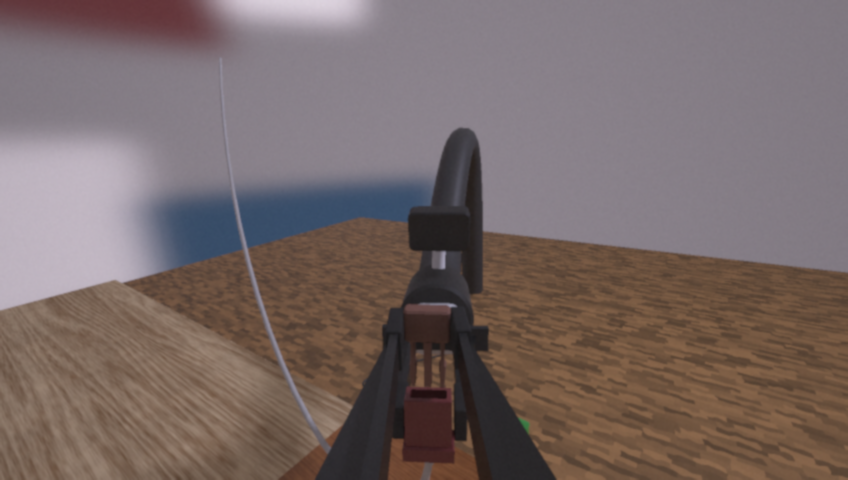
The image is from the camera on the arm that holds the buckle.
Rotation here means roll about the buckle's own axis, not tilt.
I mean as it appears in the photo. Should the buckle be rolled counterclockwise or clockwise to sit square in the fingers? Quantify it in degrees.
Counterclockwise, 6.2 degrees
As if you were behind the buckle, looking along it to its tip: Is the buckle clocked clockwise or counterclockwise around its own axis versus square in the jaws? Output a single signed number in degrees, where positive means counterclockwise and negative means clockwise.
-6.2
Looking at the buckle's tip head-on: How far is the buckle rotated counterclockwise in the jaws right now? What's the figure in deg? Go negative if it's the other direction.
6.2
